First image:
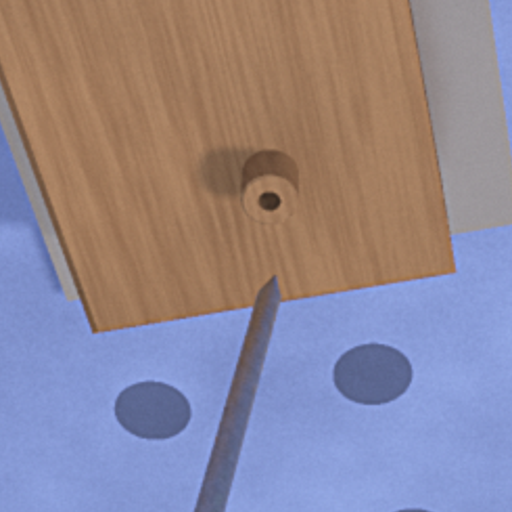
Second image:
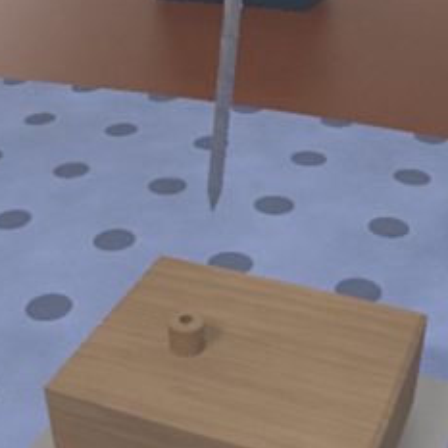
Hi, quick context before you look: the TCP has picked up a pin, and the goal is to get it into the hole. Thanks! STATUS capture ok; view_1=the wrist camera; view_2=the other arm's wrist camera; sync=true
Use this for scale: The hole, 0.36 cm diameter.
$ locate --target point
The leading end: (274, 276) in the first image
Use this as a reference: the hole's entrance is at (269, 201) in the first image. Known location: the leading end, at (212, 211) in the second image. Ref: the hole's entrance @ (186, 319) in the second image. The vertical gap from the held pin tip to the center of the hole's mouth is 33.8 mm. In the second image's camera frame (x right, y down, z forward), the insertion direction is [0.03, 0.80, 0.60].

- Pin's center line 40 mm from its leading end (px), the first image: (219, 474)
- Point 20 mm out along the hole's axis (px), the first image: (267, 275)
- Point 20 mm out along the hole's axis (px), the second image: (183, 250)
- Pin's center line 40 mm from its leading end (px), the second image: (230, 31)
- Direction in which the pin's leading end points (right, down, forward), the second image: [-0.08, 0.85, 0.52]
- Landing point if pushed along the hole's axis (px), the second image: (214, 335)
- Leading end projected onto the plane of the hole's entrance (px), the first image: (277, 148)

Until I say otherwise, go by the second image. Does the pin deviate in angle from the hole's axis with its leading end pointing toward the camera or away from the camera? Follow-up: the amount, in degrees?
Toward, 5 deg

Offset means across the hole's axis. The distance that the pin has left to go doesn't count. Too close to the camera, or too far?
Too close.

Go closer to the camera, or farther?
Farther.

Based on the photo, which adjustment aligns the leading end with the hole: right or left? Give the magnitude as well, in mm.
Left, 6.8 mm

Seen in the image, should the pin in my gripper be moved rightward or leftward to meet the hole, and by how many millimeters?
Leftward, 6.8 mm

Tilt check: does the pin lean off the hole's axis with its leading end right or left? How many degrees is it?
Left, 6 deg

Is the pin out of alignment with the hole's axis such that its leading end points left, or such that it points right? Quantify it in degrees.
Left, 6 deg
